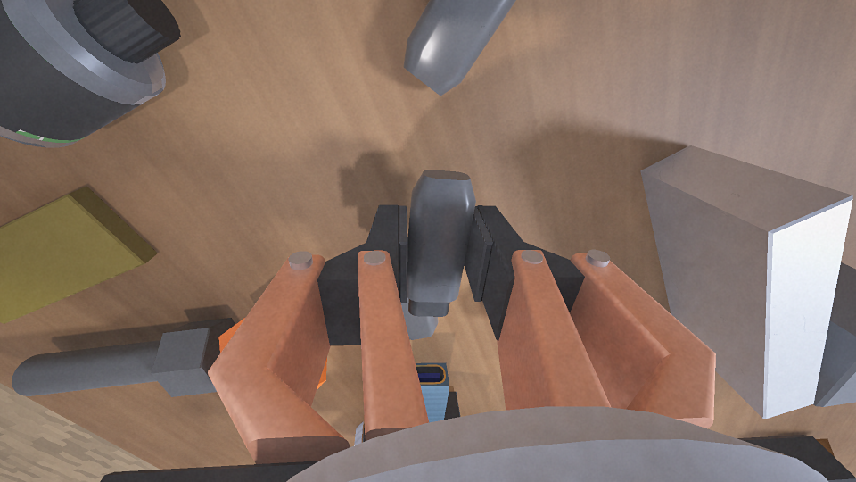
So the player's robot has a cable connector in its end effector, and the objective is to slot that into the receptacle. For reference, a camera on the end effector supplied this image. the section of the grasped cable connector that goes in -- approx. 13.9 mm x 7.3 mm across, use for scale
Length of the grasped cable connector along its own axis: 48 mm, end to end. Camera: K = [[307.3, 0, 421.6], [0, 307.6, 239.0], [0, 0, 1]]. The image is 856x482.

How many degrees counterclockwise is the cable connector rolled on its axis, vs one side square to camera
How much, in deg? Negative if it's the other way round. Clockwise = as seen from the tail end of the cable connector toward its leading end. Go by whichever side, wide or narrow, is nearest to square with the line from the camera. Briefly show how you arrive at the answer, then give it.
Across its leading end, its midline runs from (408,309) to (447,310)
Square to the camera, that would run from (408,306) to (447,312)
So it's rolled about 10° counterclockwise
Final answer: 10
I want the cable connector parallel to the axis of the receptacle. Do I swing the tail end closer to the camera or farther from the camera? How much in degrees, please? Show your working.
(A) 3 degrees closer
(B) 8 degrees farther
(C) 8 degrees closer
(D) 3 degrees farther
If it were straight, the cable connector would be seen about 47° from end-on
It's seen about 50° from end-on
Its tail end leans 50 - 47 = 3° farther from the camera, so its leading end points closer to the camera
Final answer: A
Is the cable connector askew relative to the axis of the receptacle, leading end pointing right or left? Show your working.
Leading end at (428,309)
30 mm back along its center line: (438,232)
If it were straight, that would be at (435,235)
The difference has a component of 3.2 px right
At about 3.32 px/mm, that's 3.2 / 3.32 = 1.0 mm
Its tail end leans asin(1.0 / 30) = 2° that way, so its leading end points left
Final answer: left
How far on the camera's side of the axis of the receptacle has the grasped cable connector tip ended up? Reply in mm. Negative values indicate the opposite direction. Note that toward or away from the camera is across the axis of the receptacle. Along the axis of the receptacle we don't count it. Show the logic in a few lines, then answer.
Leading end at (428,309), receptacle at (427,374)
Gap along the axis ≈ 40.2 mm
Pushed straight in, it lands at (421,381)
Its miss has a component of 7.9 px closer to the camera
Scale that way ≈ 2.13 px/mm
Offset = 7.9 / 2.13 = 3.7 mm
Final answer: 3.7
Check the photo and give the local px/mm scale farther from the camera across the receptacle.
2.1
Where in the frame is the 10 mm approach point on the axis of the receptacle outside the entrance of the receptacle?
(428,358)
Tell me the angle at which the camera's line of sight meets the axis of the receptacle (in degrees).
36
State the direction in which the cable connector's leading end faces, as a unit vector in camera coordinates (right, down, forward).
[-0.10, 0.88, 0.46]
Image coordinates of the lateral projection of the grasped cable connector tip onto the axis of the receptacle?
(434,303)
